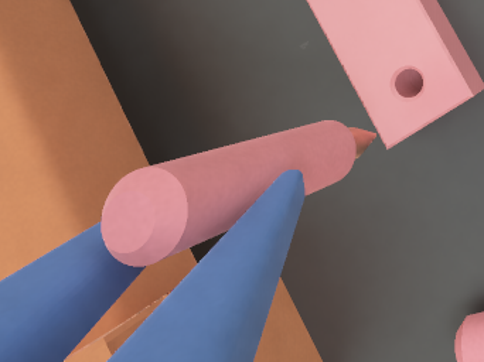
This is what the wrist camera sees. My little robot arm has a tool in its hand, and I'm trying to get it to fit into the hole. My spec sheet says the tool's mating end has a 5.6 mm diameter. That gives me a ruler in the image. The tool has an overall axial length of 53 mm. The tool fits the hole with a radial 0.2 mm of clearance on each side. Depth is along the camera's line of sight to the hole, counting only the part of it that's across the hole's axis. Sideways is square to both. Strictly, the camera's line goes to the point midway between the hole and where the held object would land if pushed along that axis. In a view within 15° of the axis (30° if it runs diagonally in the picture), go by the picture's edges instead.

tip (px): x=374, y=135
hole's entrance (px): x=407, y=83

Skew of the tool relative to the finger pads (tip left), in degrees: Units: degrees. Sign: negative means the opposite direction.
-5

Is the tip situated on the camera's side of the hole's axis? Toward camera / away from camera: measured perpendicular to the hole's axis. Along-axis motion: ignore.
no

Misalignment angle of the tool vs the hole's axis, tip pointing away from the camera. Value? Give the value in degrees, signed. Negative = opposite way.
-2

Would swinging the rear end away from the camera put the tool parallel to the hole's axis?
no

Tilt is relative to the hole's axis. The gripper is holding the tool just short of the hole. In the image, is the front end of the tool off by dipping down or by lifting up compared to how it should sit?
down

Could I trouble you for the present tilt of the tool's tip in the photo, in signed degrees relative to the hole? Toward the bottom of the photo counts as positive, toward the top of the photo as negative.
+6°
